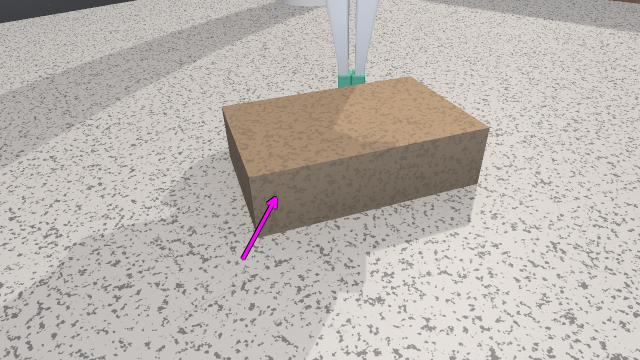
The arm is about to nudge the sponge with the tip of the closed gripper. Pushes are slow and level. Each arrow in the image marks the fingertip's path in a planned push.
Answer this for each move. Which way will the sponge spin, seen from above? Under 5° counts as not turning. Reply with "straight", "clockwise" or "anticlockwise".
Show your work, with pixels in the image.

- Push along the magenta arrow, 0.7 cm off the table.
Center of mass: (346, 144)
Path: (243, 258) to (275, 198)
Looking along the push, its line passes 2.4 cm left of the center of mass.
Pushing on the left turns it clockwise.
Answer: clockwise
